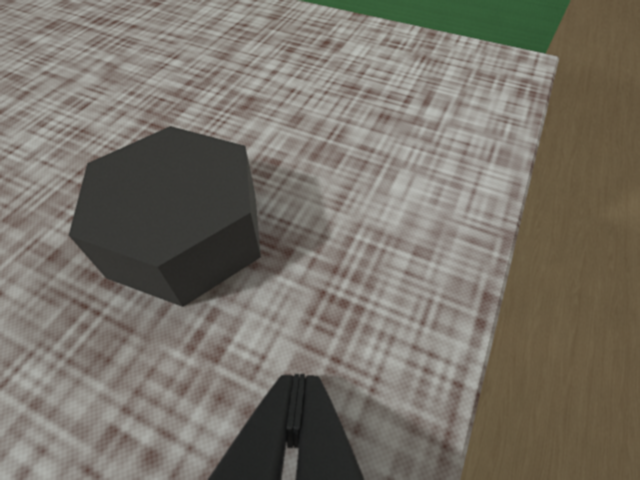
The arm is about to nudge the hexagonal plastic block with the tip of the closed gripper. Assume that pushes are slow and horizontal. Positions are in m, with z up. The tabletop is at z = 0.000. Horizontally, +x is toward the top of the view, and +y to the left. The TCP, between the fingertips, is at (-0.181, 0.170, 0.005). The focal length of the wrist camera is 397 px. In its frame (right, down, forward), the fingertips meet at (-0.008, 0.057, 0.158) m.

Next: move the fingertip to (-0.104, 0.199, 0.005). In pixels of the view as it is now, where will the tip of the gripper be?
(248, 230)

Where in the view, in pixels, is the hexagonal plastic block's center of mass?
(176, 211)

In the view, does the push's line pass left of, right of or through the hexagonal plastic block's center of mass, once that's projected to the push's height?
Right of it

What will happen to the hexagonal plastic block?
It slides, and turns counterclockwise by about 15° (seen from above).

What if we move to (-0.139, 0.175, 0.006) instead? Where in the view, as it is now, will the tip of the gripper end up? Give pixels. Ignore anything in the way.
(292, 289)

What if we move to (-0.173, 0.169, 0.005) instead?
(303, 364)

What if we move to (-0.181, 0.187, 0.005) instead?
(259, 382)

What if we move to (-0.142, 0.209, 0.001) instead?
(220, 300)

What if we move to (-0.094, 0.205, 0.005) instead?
(239, 214)
